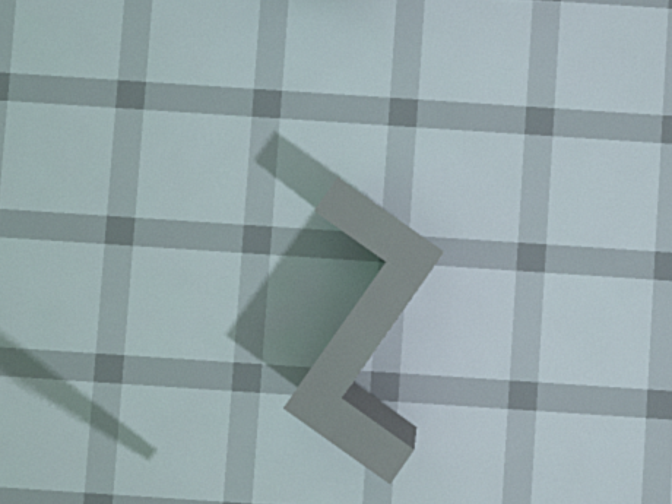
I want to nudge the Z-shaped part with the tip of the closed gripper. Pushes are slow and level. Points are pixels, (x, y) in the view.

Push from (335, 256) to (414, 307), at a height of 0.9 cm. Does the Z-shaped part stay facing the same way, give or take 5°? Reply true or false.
false
